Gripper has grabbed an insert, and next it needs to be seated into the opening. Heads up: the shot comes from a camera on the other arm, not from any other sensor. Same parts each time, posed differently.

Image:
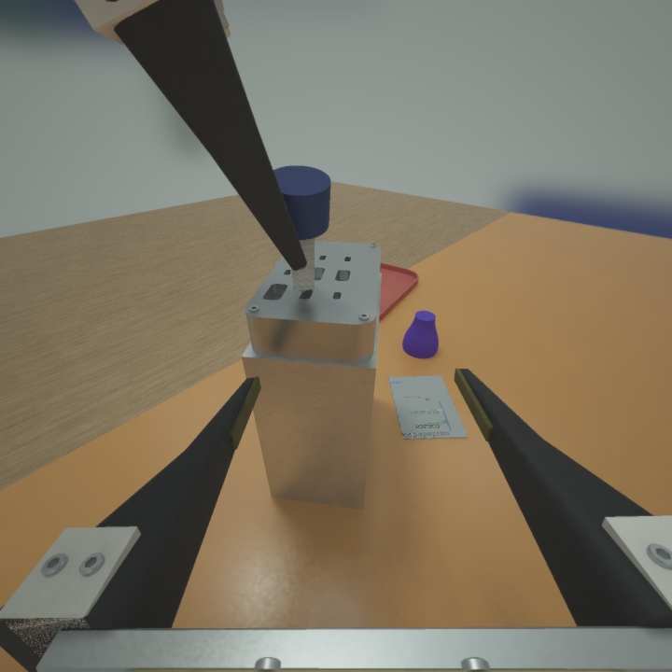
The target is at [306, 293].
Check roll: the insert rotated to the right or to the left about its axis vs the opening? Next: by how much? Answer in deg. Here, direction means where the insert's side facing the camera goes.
Right, 17.8°
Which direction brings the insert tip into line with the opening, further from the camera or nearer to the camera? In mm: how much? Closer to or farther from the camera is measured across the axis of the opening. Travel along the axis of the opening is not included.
Nearer, 3 mm

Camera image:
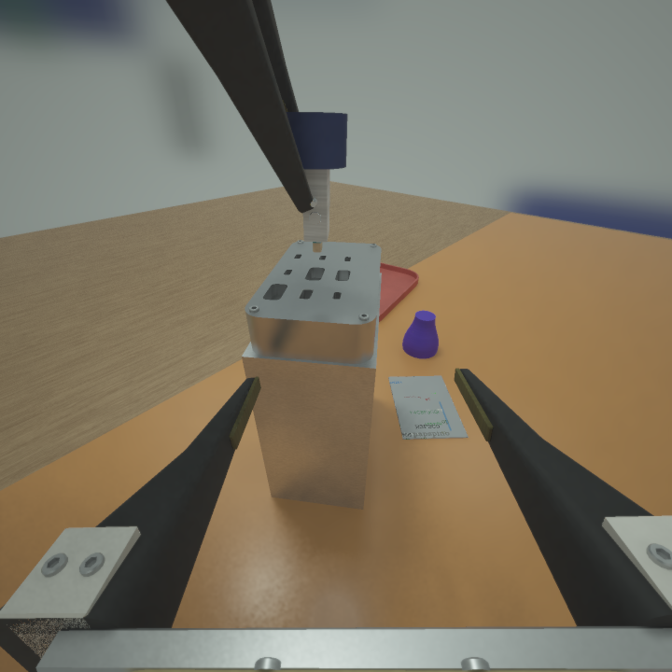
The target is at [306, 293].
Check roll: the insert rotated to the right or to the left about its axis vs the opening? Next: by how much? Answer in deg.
Right, 5.9°
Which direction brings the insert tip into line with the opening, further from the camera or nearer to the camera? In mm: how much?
Nearer, 2 mm

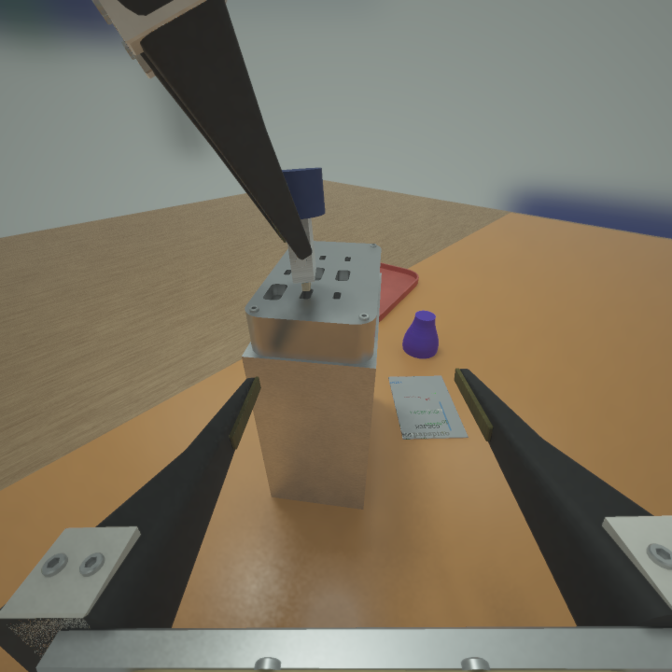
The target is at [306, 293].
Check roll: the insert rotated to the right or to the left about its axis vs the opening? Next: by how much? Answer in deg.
Right, 9.0°
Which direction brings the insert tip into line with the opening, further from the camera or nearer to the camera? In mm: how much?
Nearer, 1 mm

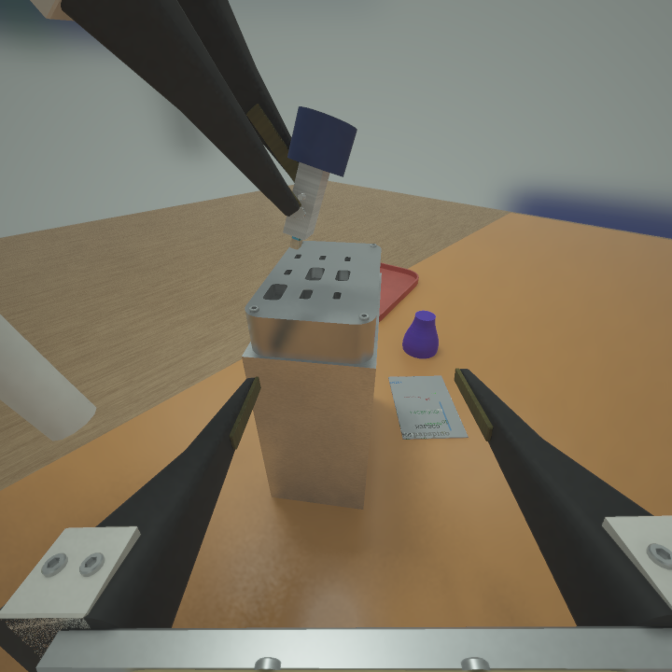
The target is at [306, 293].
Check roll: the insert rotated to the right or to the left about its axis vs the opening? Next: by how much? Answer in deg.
0.0°
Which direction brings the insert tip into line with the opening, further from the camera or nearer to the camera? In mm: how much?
Nearer, 3 mm

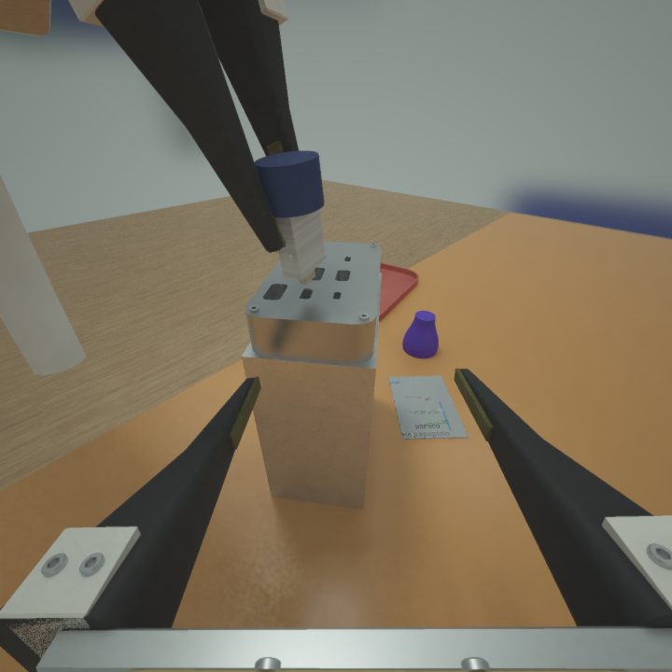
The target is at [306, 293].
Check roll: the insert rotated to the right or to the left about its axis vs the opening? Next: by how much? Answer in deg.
Left, 21.6°
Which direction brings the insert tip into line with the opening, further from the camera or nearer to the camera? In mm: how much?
Further, 2 mm

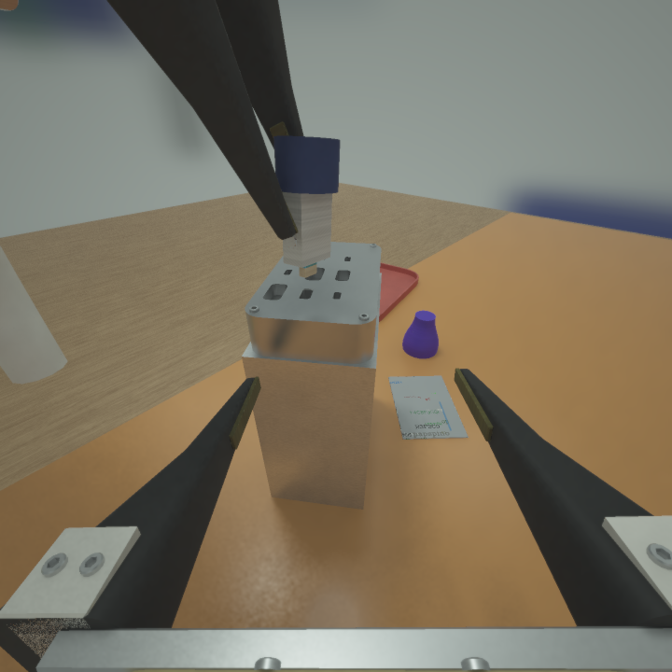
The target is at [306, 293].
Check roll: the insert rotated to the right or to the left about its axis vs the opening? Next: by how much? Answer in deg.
Left, 24.8°
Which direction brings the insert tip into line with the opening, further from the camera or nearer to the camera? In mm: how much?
Further, 9 mm

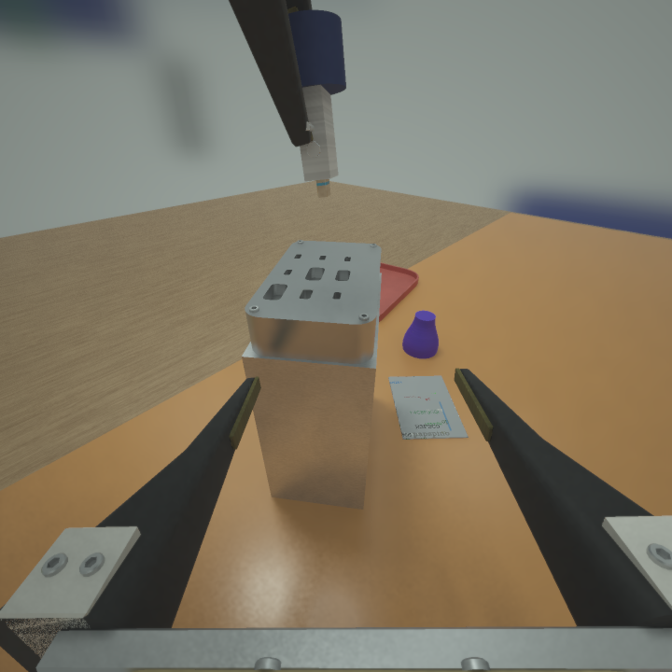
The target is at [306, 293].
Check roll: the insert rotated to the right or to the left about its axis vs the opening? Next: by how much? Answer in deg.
0.0°
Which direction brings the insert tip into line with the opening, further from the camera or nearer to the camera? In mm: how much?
Further, 4 mm

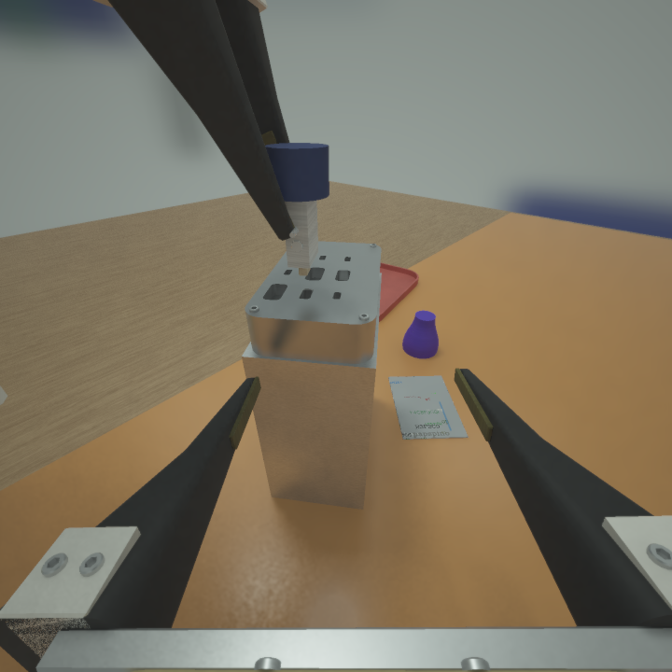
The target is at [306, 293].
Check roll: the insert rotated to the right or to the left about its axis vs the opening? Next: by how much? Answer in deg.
0.0°
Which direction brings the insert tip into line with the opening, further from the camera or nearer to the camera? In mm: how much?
0 mm
